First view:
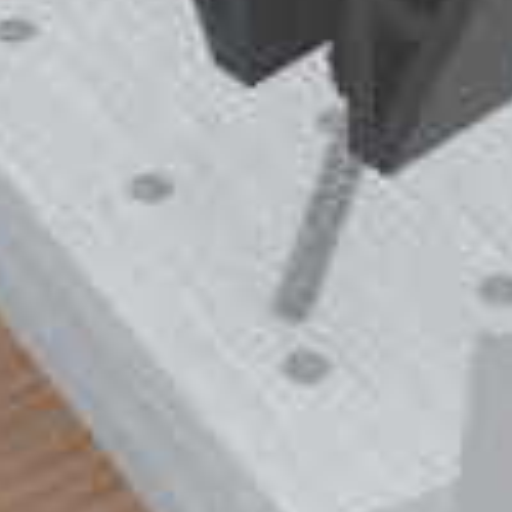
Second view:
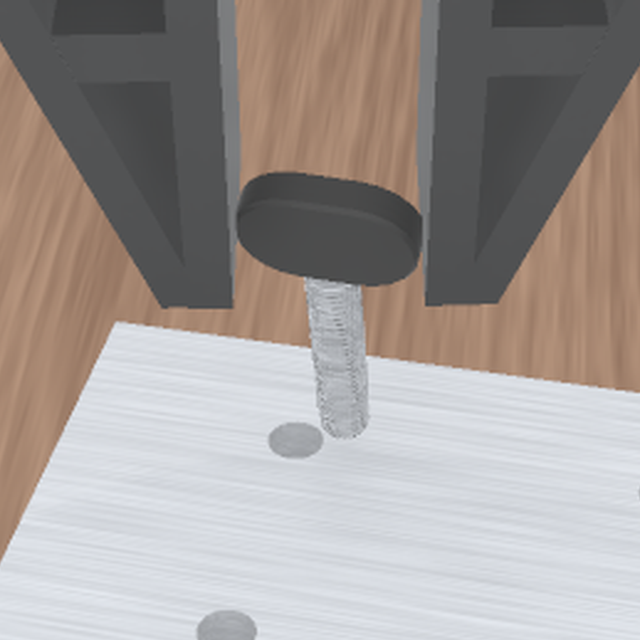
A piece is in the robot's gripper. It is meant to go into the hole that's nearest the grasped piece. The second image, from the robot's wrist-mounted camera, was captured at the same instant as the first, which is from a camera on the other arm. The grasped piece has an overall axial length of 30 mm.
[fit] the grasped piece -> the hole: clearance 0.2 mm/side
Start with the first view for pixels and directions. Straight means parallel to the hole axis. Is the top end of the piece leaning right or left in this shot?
Right.

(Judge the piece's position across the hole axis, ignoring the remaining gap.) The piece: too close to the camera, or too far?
Too far

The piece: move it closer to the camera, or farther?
Closer

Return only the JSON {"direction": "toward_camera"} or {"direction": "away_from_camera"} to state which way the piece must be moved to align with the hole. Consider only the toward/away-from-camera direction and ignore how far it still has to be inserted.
{"direction": "toward_camera"}

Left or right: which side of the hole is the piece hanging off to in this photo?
left

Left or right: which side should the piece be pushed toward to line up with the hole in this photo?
right

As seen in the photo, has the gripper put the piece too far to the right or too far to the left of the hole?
It has put it too far to the left.

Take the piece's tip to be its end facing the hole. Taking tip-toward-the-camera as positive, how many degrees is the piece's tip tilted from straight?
14 degrees
